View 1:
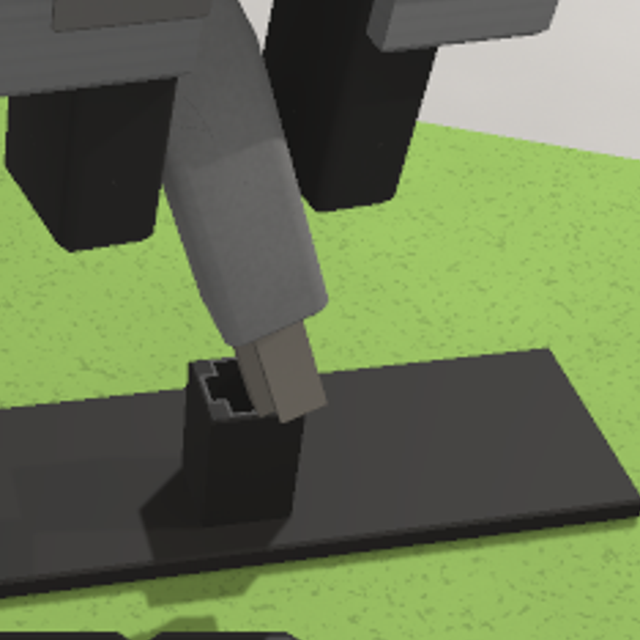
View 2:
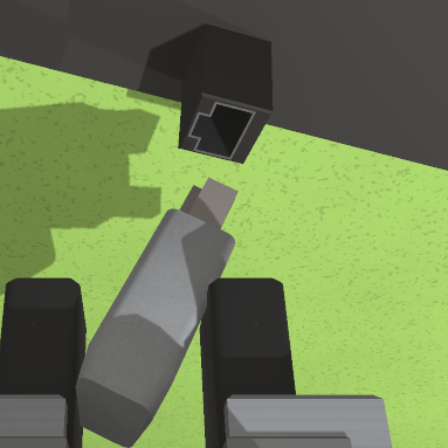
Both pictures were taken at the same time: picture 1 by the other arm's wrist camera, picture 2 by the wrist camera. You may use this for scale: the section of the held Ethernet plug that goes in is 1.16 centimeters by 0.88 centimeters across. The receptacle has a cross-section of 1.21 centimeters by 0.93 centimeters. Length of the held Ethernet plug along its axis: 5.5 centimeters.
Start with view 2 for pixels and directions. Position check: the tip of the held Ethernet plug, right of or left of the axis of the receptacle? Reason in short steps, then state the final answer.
Leading end at (214, 204), receptacle at (223, 131)
Gap along the axis ≈ 7.5 mm
Pushed straight in, it lands at (215, 177)
Its miss has a component of 6.7 px left
Scale that way ≈ 4.97 px/mm
Offset = 6.7 / 4.97 = 1.3 mm
So: Left
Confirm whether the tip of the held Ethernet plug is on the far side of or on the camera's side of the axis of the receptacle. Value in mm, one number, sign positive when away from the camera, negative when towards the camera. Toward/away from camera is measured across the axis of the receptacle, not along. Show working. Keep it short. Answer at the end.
View 2: leading end at (214, 204), receptacle at (223, 131)
View 1: leading end at (292, 393), receptacle at (246, 384)
Let g be the gap along the axis, d the offset away from view 2's camera, and s the offset to the right in view 2
s ≈ -1.3 mm
In view 2 it looks 14.3 mm out along the axis: 0.69 g + 0.72 d + 0.01 s = 14.3
In view 1 it looks -0.6 mm out along the axis: 0.8 g - 0.48 d + 0.36 s = -0.6
Solving: g = 7.5 mm, d = 12.7 mm
So: 12.7
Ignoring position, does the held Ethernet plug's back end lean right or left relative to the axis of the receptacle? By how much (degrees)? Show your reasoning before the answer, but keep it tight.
Leading end at (214, 204)
50 mm back along its center line: (119, 387)
If it were straight, that would be at (206, 434)
The difference has a component of 84.4 px left
At about 6.1 px/mm, that's 84.4 / 6.1 = 13.8 mm
Its back end leans asin(13.8 / 50) = 16° that way, so its leading end points right
So: Left, 16°
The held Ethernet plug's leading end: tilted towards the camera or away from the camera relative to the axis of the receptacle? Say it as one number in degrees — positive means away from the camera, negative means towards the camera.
13
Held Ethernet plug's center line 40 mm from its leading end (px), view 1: (208, 121)
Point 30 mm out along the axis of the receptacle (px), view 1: (265, 194)
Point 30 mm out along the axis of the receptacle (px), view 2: (219, 257)
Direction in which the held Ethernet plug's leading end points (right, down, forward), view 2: [0.38, -0.70, 0.61]
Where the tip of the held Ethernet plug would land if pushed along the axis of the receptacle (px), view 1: (286, 436)
